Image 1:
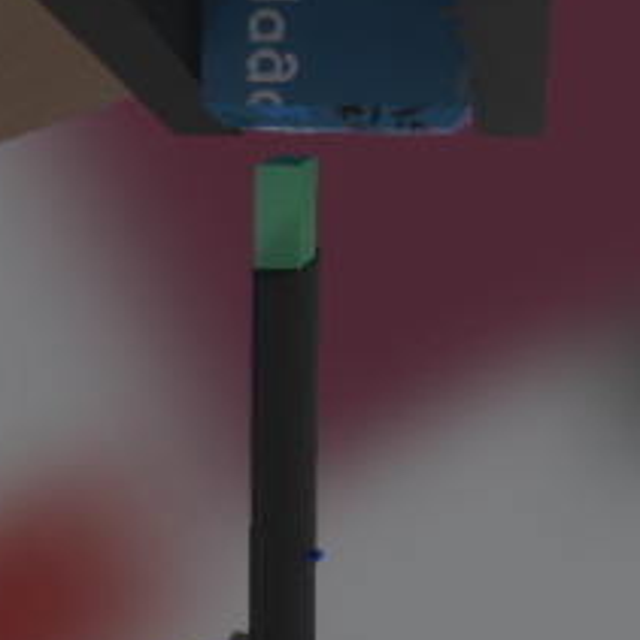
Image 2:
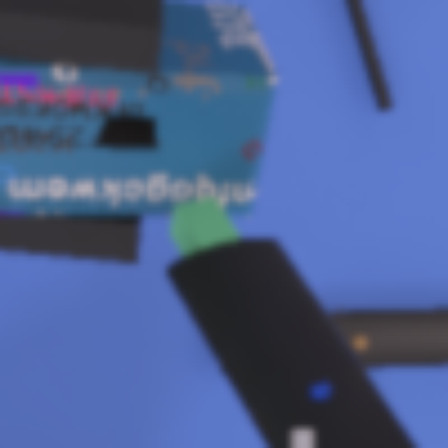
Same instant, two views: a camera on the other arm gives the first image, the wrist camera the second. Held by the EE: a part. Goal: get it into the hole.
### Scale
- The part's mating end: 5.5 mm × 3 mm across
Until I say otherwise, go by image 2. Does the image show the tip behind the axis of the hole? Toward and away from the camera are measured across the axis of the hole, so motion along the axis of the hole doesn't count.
Yes

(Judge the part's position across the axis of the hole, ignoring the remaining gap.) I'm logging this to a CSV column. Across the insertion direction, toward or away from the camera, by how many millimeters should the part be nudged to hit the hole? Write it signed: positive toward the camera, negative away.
9.5

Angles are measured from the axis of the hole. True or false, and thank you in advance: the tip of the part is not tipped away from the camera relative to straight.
True

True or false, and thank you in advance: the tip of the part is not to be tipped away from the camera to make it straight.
False

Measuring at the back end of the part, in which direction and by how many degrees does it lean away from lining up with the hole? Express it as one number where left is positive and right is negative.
-8°
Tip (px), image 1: (288, 160)
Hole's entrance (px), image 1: (385, 131)
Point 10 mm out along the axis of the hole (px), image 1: (383, 278)
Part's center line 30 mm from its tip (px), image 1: (283, 551)
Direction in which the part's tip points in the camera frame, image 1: [0.04, -0.99, -0.16]
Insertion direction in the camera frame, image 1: [0.01, -1.00, 0.01]
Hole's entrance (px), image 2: (128, 132)
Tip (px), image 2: (194, 212)
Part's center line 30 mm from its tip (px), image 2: (319, 411)
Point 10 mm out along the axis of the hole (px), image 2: (147, 190)
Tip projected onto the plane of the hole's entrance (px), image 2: (190, 201)
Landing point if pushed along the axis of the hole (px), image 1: (288, 131)
